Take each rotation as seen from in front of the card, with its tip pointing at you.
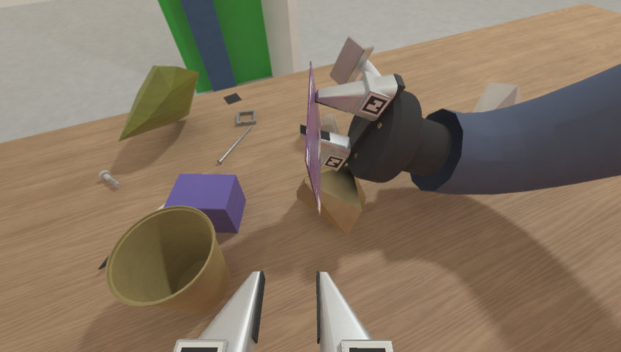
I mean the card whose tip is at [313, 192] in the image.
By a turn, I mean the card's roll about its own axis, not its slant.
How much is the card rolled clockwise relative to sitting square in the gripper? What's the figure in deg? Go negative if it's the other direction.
-30.0

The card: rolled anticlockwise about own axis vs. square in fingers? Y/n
Yes
